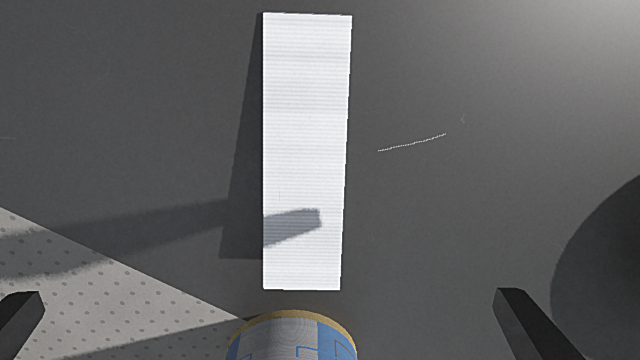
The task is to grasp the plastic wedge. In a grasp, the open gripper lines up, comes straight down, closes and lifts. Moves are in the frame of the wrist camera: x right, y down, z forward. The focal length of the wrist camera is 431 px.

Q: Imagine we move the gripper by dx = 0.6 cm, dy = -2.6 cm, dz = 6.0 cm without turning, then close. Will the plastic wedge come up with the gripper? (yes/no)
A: yes

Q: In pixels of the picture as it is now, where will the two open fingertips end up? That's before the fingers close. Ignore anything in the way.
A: [160, 187] and [446, 186]

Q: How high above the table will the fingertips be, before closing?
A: 0.9 cm
